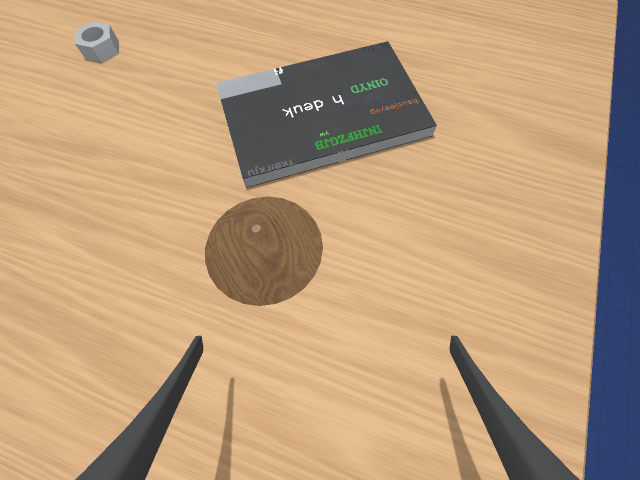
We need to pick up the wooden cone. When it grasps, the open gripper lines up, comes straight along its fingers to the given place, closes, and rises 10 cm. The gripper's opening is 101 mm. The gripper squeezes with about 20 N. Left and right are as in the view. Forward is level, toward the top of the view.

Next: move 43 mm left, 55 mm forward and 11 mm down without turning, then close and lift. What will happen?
The fingers miss it, and close on air.

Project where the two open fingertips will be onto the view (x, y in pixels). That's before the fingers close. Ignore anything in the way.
(139, 232) and (341, 231)

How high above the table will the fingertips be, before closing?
36 mm
